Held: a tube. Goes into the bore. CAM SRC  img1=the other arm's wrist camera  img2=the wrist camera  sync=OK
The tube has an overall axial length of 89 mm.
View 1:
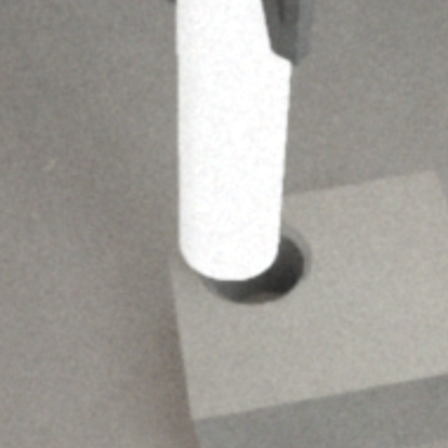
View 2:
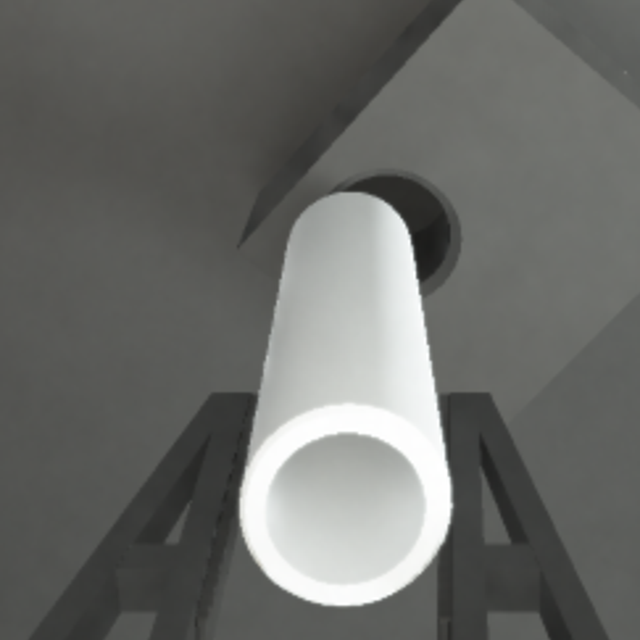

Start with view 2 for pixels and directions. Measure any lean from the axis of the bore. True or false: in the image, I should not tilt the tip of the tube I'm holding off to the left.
True
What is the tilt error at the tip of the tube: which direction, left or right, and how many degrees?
Left, 3.1°
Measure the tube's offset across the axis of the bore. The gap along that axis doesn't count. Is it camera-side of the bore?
No.
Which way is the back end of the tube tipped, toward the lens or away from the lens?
Toward the lens
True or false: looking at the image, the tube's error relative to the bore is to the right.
False
